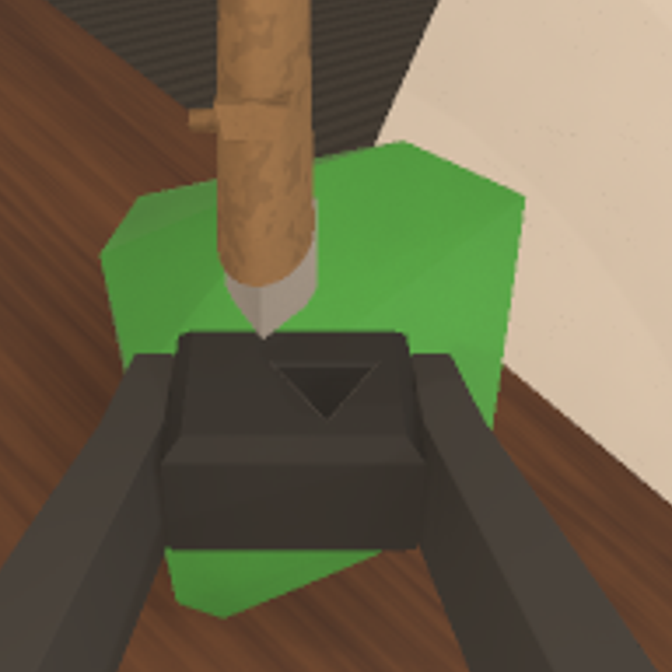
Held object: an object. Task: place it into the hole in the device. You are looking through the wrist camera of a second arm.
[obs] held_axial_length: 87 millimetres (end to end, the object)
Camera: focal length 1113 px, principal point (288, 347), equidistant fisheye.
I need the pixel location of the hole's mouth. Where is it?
(325, 380)
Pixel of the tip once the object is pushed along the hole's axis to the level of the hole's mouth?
(268, 373)
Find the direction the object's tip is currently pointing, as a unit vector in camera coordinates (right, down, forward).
[0.00, 0.81, 0.58]
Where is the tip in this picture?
(267, 315)
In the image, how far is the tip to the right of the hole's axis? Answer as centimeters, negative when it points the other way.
-0.7
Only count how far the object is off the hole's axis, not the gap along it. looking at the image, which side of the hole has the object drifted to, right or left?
left
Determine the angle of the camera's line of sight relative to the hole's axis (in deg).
52.8 degrees
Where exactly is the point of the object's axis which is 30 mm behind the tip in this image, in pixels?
(264, 71)
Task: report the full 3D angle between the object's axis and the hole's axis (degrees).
0.0 degrees
